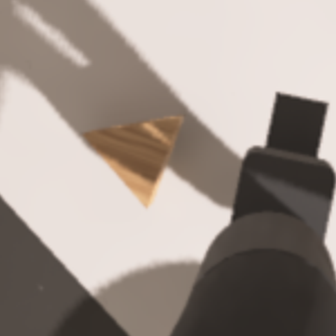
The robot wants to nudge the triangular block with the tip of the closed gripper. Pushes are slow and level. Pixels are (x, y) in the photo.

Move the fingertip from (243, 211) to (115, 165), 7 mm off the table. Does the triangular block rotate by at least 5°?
Yes
